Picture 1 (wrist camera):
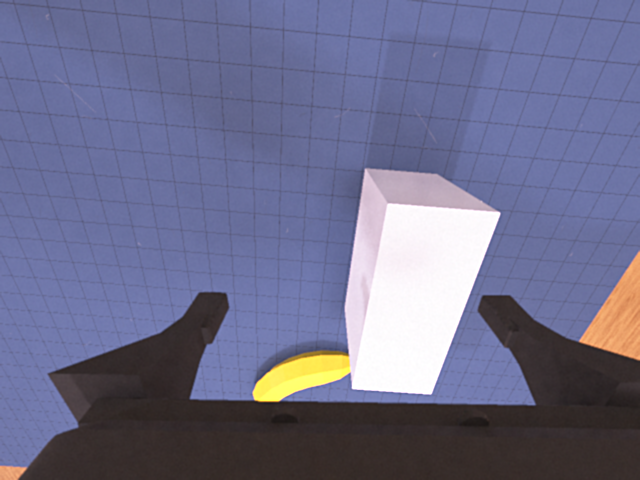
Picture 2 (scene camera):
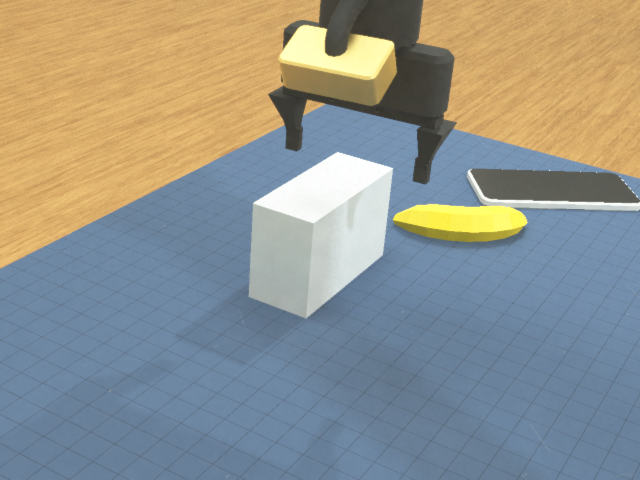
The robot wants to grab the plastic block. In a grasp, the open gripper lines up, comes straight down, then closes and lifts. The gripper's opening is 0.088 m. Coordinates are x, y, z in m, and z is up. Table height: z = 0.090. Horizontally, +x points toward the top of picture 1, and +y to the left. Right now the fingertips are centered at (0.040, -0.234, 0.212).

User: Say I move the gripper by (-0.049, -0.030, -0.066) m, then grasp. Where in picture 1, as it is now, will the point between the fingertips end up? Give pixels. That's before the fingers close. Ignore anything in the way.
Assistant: (385, 297)

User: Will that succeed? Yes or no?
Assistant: Yes

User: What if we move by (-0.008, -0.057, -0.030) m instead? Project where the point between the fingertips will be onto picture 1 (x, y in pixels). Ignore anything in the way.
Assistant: (469, 275)

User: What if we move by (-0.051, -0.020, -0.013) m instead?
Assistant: (386, 370)

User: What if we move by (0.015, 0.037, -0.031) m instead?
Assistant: (262, 227)
